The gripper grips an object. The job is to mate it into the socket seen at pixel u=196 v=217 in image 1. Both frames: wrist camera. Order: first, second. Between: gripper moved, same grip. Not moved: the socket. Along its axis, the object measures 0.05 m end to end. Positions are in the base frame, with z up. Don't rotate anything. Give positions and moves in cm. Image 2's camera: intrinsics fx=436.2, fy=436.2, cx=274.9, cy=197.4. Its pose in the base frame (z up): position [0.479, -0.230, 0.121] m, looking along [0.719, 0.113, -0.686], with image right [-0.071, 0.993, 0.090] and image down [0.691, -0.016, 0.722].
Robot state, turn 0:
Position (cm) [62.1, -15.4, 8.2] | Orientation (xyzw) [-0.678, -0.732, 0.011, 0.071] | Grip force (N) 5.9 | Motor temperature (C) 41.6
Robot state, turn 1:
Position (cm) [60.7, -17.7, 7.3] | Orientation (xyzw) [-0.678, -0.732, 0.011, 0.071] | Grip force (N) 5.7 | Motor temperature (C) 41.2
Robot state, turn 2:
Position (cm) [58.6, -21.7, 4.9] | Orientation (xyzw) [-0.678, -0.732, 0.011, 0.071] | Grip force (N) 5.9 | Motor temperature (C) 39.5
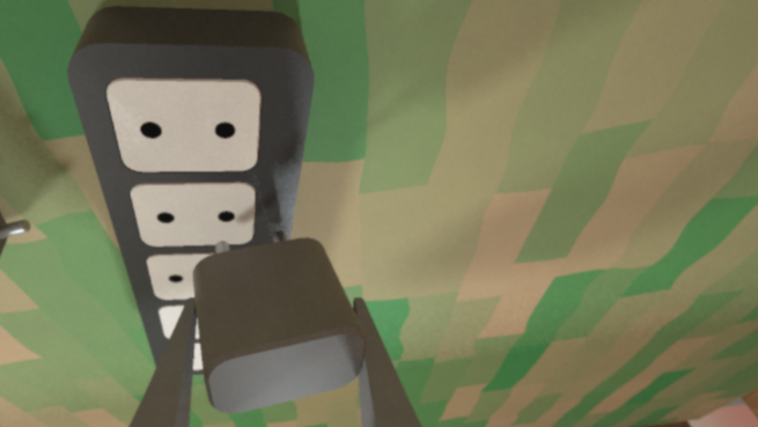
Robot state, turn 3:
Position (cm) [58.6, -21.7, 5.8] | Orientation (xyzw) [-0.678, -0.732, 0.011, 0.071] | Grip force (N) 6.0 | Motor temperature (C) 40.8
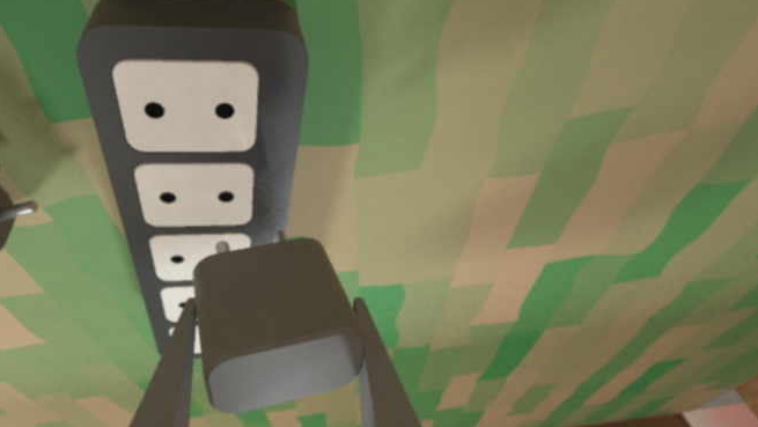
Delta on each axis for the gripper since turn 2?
[0.0, 0.0, 0.9]
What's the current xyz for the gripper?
[58.6, -21.7, 5.8]
